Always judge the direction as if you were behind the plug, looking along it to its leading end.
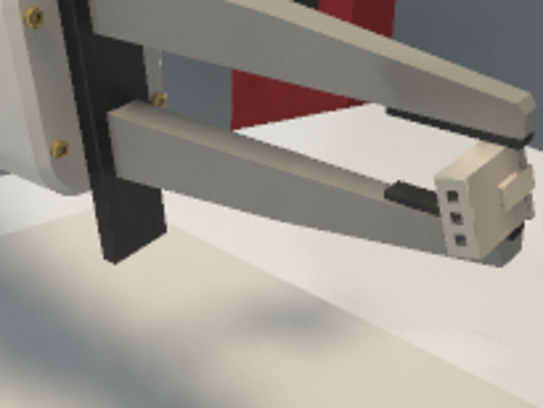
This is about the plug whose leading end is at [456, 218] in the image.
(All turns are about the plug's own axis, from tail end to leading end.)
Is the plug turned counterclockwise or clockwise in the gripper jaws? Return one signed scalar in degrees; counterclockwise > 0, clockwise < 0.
-14
